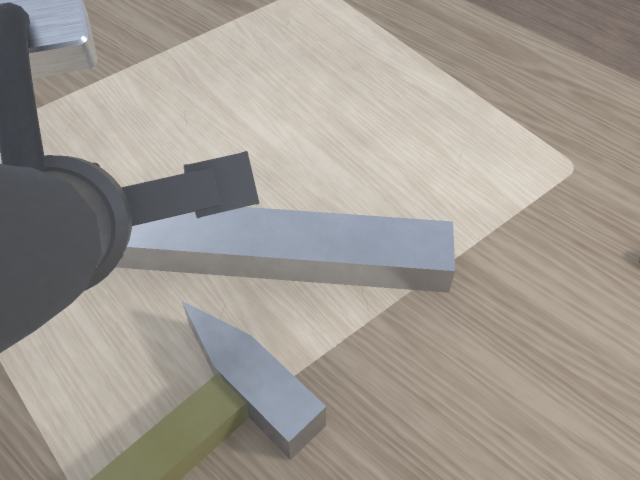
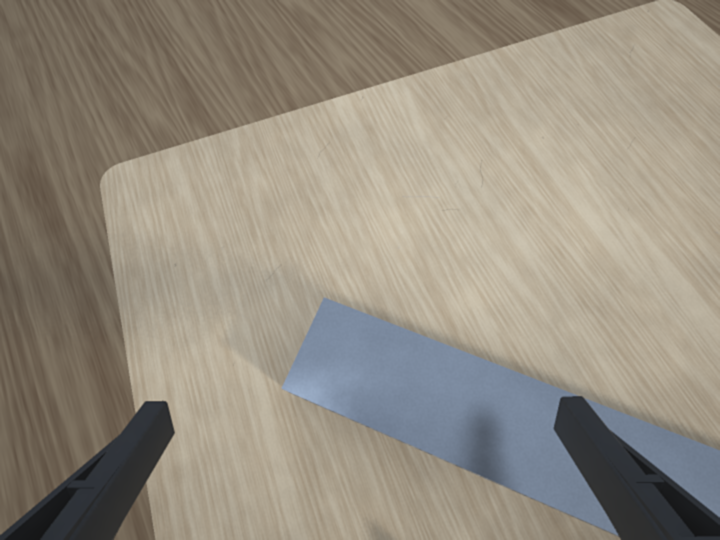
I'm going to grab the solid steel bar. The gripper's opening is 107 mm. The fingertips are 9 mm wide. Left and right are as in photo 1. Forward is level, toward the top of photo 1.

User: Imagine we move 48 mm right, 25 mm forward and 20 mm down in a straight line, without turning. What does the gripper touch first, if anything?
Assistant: Nothing
